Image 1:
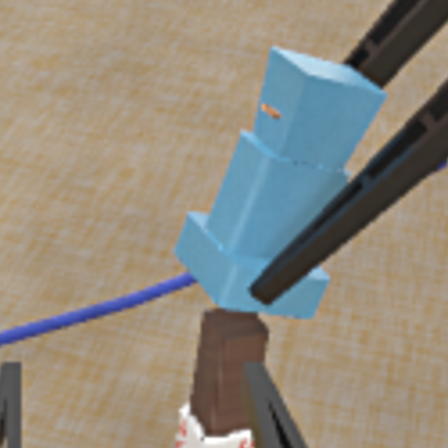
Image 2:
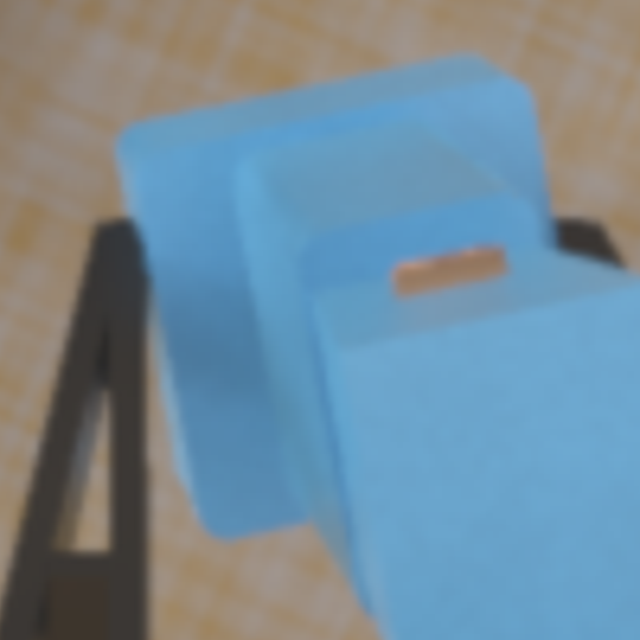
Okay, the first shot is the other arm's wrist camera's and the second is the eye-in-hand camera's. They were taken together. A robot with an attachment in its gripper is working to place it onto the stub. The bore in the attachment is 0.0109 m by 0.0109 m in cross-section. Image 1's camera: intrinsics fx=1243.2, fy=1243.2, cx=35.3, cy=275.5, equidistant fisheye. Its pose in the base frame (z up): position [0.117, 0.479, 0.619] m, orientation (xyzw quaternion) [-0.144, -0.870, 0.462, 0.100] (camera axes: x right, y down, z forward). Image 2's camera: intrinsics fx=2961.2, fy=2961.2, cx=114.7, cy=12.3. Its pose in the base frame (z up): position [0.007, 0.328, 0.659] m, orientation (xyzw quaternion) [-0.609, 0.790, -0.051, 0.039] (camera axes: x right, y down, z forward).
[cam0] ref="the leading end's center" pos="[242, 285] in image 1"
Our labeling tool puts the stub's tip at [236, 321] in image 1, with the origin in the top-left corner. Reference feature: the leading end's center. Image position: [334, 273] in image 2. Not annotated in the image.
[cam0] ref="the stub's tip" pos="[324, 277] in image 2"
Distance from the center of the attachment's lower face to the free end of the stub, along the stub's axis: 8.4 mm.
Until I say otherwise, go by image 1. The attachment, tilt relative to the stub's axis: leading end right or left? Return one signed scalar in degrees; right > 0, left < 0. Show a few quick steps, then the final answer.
Leading end at [242, 285]
30 mm back along its center line: [301, 141]
If it were straight, that would be at [264, 143]
The difference has a component of 37.1 px right
At about 5.61 px/mm, that's 37.1 / 5.61 = 6.6 mm
Its back end leans asin(6.6 / 30) = 13° that way, so its leading end points left
=> -13
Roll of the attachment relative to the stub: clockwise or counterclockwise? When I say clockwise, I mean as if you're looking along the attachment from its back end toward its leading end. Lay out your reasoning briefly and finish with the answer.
Across its leading end, its midline runs from [193, 278] to [288, 292]
Matched to the stub, that would run from [194, 280] to [287, 290]
So it's rolled about 3° clockwise
=> Clockwise
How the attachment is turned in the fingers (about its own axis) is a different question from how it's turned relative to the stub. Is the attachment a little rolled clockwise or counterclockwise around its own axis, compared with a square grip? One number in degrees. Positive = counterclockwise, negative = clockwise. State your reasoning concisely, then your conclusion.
Across its leading end, its midline runs from [193, 278] to [288, 292]
Square in the fingers, that would run from [189, 273] to [293, 297]
So it's rolled about 11° counterclockwise
=> 11
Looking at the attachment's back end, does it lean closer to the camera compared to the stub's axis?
No
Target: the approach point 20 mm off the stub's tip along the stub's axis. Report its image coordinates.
[250, 232]
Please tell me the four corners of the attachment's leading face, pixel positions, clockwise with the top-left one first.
[170, 250], [263, 265], [315, 321], [218, 308]
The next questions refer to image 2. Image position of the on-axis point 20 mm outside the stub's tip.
[351, 262]
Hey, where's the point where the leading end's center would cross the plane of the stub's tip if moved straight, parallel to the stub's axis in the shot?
[324, 278]
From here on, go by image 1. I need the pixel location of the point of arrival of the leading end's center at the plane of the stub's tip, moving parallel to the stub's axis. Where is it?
[236, 321]
